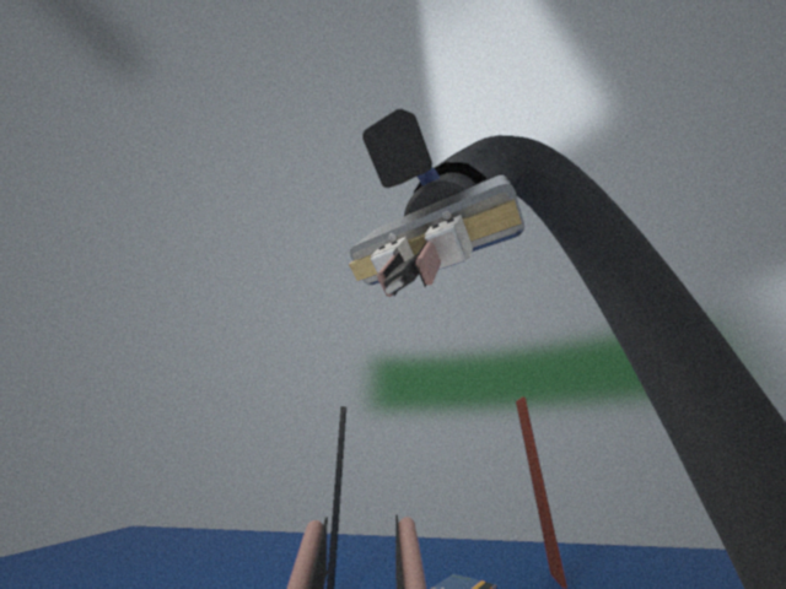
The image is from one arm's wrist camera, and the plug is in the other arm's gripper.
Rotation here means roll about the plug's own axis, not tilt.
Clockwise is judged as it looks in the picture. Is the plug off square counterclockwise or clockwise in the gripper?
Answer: Counterclockwise
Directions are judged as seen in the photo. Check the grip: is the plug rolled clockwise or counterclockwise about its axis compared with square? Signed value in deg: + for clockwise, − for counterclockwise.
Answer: -14.2
